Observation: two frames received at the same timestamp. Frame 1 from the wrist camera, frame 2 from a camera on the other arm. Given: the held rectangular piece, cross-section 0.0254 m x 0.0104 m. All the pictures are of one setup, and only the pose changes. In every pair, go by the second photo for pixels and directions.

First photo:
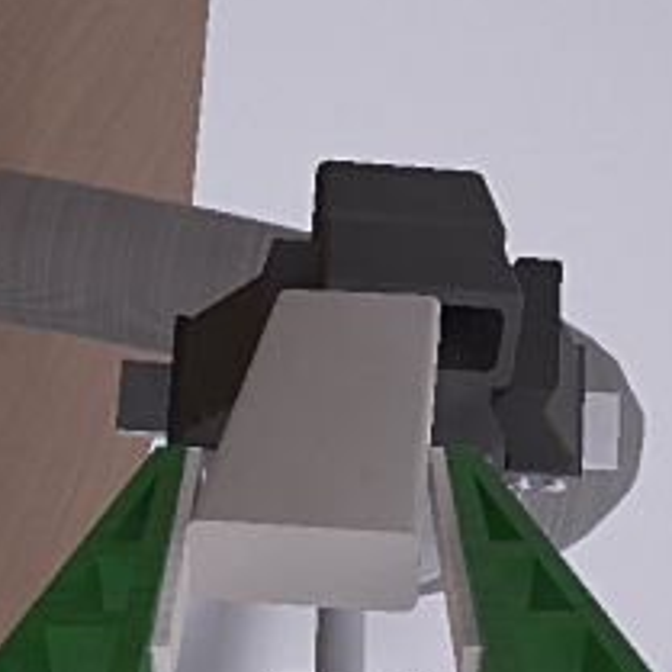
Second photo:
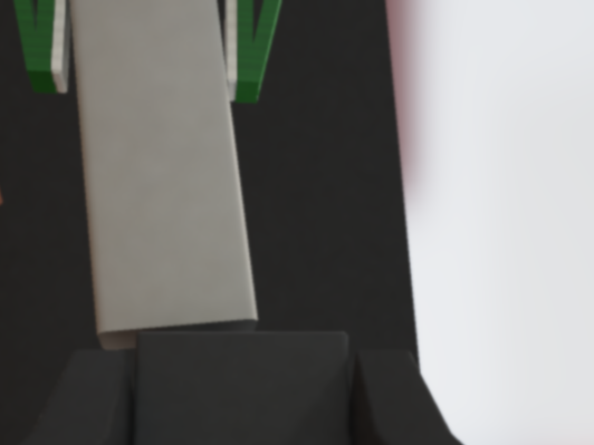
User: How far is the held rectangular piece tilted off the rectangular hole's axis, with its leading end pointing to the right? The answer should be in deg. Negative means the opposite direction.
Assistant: 7

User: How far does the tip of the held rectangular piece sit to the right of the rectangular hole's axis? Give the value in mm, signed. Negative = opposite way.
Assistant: -10

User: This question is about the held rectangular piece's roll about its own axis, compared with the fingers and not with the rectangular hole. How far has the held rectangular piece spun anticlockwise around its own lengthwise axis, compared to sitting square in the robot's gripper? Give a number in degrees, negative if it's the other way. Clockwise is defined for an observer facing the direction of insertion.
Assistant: 0

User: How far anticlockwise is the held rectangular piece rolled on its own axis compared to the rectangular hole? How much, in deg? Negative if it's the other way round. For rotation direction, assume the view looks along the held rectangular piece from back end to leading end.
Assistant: 4

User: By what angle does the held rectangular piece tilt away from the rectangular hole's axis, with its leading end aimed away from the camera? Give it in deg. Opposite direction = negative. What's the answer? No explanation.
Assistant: 0
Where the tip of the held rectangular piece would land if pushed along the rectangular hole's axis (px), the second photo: (178, 350)

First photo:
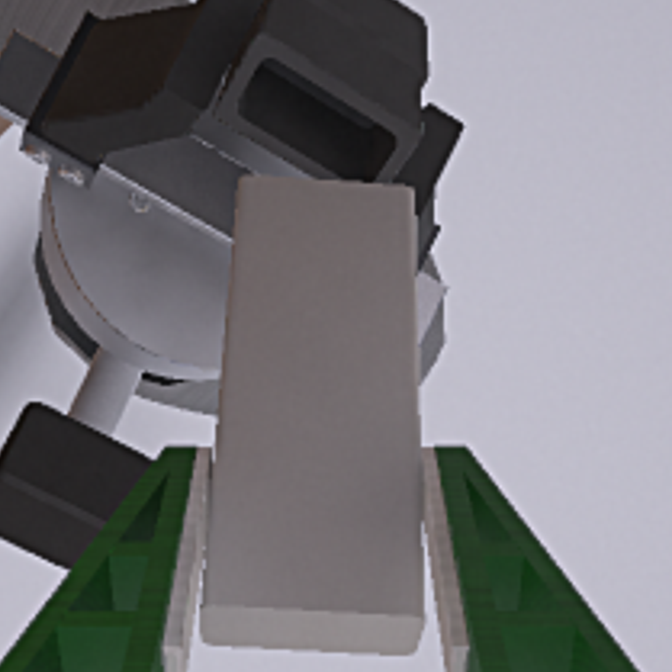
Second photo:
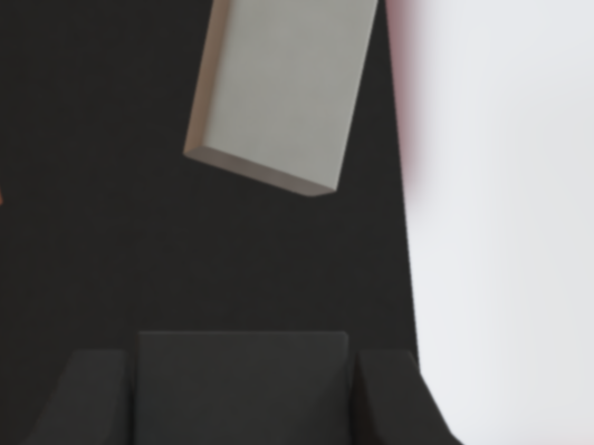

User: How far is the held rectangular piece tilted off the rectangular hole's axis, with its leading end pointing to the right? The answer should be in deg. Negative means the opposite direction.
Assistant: -12

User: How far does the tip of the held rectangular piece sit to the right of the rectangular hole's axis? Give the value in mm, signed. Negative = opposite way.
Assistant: 3

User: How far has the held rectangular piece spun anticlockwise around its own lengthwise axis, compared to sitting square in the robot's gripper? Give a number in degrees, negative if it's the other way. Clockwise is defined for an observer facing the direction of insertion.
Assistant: -4

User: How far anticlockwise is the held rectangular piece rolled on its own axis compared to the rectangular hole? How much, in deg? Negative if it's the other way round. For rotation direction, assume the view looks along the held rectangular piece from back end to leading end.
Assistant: 26

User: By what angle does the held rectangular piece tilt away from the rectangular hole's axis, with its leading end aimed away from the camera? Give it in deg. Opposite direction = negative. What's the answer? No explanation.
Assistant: 17
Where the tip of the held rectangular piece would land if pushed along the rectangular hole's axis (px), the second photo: (261, 347)

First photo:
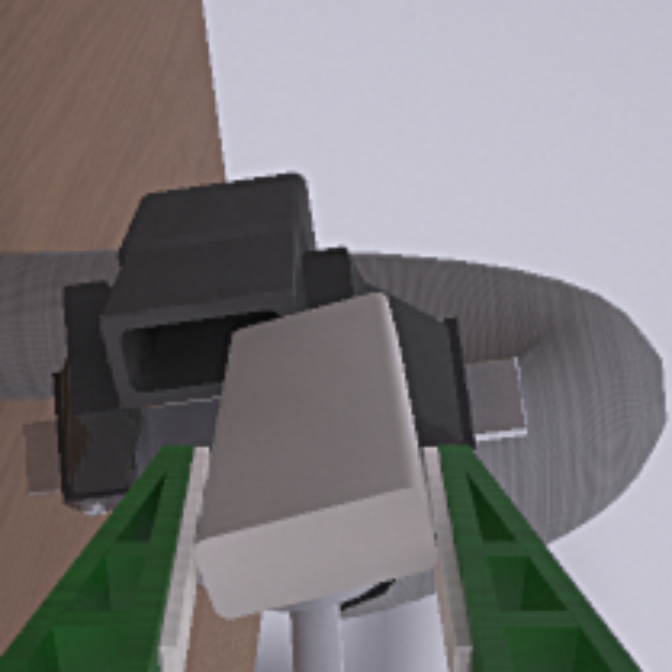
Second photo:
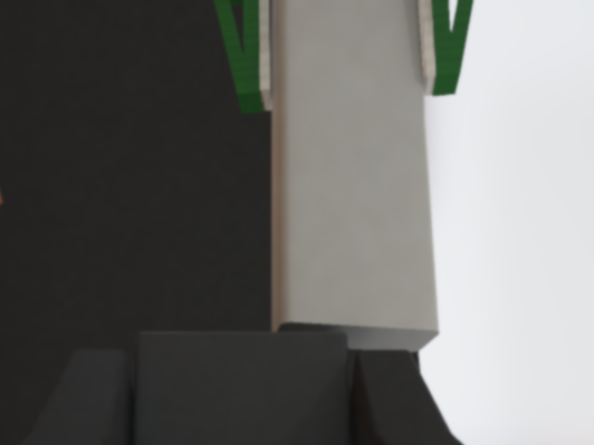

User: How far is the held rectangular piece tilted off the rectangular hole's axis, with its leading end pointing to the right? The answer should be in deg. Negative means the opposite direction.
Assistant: 0

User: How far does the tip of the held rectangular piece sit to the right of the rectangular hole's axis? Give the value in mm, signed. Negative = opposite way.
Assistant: 18

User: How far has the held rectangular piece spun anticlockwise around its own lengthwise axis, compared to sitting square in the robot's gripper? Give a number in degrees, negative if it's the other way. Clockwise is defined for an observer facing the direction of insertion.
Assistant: 16

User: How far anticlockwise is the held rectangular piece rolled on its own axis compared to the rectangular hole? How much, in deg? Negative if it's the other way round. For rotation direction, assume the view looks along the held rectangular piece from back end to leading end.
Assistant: 8

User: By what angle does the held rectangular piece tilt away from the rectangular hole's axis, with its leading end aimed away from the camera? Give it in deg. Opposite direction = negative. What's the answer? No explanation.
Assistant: -3
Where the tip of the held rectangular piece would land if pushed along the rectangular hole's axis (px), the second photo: (354, 346)

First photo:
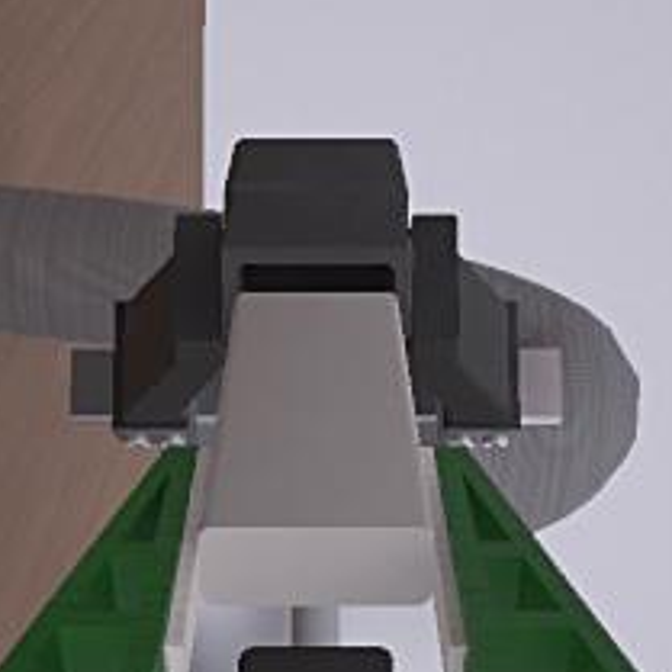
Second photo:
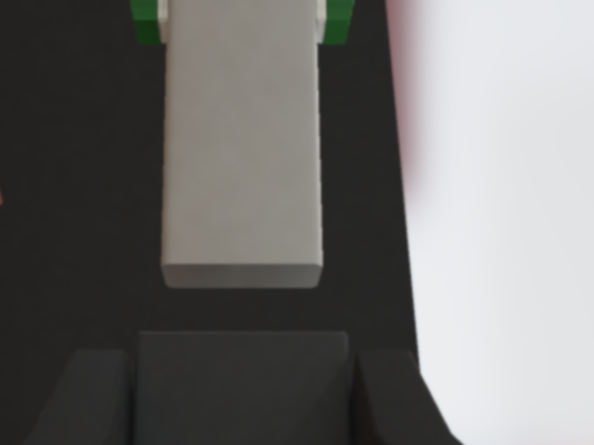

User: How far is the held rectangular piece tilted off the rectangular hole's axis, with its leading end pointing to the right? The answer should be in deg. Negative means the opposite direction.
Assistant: 0

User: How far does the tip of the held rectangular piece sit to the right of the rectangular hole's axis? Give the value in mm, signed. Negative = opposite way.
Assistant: 0

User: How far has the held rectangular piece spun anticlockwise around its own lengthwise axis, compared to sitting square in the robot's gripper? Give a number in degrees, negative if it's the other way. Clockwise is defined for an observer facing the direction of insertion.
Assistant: 0

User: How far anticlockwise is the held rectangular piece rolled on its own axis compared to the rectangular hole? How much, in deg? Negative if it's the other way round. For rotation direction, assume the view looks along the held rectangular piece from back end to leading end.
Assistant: 0

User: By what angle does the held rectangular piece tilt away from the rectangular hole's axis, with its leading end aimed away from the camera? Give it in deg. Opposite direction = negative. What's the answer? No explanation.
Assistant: 0
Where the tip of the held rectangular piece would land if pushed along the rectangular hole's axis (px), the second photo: (241, 346)

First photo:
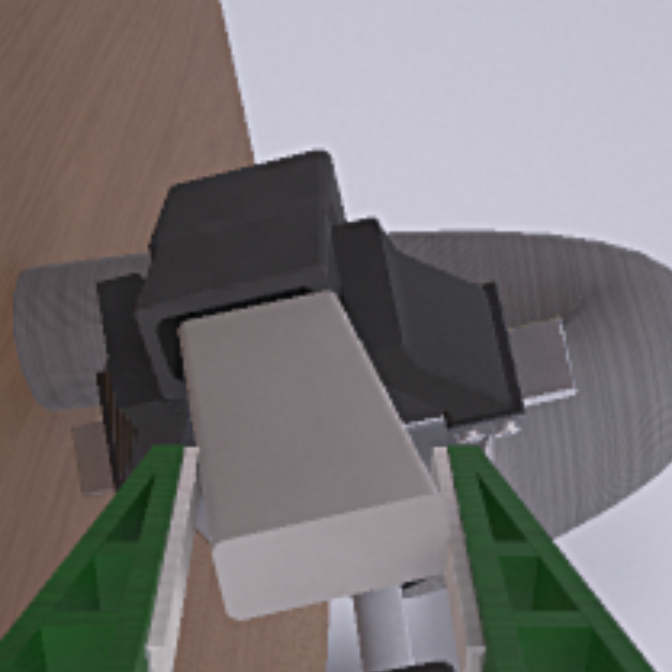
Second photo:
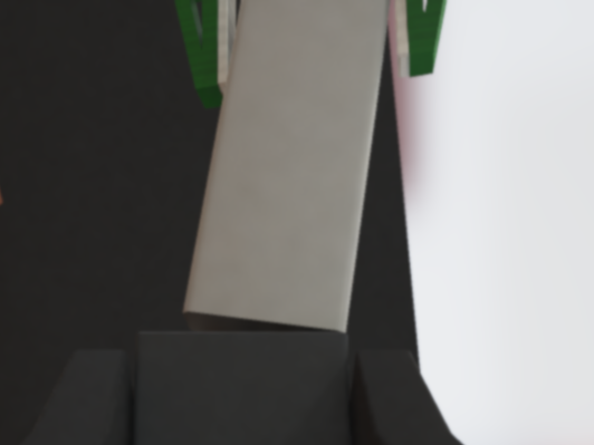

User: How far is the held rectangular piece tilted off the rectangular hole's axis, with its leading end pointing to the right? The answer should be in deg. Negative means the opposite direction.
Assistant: -9

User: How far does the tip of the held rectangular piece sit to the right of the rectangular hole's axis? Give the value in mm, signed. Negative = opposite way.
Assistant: 4

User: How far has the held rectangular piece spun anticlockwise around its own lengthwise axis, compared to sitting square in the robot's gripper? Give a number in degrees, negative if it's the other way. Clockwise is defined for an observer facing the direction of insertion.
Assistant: 10

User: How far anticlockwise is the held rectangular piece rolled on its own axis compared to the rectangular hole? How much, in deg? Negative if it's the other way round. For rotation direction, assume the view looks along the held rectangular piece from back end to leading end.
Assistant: -4

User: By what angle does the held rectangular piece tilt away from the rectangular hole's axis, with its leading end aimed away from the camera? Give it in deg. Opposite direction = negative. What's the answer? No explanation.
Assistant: 0
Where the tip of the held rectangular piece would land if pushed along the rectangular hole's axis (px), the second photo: (264, 346)
